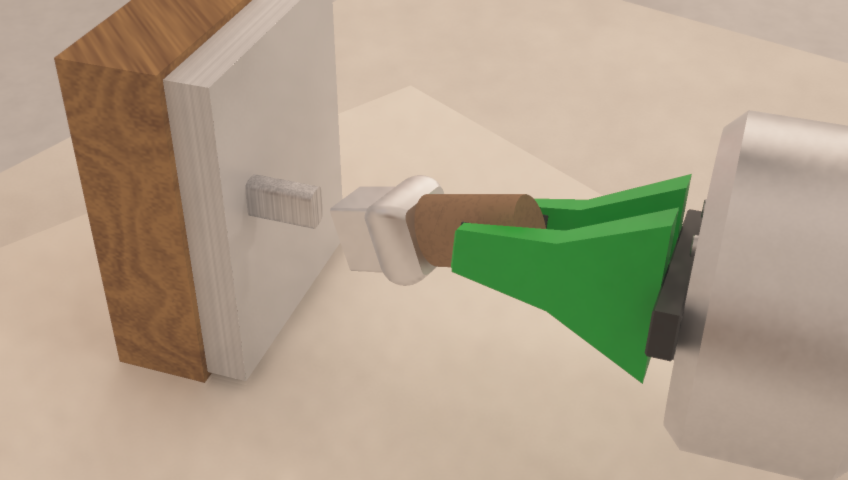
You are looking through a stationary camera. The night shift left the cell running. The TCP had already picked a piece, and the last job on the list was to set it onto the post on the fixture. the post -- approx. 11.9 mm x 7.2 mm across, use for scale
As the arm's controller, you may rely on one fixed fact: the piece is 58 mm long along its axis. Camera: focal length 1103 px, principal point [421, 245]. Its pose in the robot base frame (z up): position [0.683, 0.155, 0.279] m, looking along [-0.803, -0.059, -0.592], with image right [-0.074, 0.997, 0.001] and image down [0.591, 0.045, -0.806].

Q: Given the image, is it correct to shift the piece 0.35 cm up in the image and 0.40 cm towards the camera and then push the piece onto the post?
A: Not yet. That move goes the wrong way. Tilt the piece's tail end 7° down in the image and 24° away from the camera, pivoting on its leading end. Roll it 4° counterclockwise, as seen from its tail end. Move the piece 0.35 cm up in the image and 0.40 cm away from the camera. Then guide it straight on.
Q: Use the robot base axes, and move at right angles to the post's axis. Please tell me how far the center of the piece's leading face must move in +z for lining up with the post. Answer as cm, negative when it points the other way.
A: +0.04
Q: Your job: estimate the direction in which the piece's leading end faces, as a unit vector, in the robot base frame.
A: [-0.46, -0.82, -0.35]
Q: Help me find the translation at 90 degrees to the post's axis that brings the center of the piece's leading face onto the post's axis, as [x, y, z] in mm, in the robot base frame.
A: [-5.2, 1.3, 0.4]
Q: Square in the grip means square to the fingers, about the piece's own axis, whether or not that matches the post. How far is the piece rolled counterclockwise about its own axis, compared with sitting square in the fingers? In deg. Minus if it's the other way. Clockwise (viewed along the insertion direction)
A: +12
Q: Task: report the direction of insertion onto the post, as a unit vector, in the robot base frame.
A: [-0.25, -0.97, 0.00]
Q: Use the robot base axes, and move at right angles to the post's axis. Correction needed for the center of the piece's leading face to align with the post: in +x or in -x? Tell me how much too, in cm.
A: 0.52 cm -x
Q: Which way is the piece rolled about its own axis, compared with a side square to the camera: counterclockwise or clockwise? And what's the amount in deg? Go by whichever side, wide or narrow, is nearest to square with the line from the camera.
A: 29° counterclockwise
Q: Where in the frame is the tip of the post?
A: [317, 207]
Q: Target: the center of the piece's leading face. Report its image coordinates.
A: [355, 228]
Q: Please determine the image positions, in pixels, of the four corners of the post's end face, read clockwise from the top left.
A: [320, 183], [323, 218], [313, 231], [310, 197]
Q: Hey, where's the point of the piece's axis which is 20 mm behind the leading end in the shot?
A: [411, 230]
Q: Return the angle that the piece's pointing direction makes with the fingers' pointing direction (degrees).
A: 25
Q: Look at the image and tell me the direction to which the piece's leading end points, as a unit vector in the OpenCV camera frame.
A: [-0.78, -0.03, 0.62]
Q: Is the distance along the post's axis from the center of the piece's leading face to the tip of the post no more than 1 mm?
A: no
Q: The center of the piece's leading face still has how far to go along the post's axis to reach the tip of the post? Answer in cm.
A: 1.38 cm
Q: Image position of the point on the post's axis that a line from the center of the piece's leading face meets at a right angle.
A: [362, 216]
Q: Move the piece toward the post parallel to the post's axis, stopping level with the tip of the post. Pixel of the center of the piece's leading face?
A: [309, 219]
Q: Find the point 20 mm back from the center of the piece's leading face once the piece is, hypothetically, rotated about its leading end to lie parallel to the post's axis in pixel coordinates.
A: [423, 242]
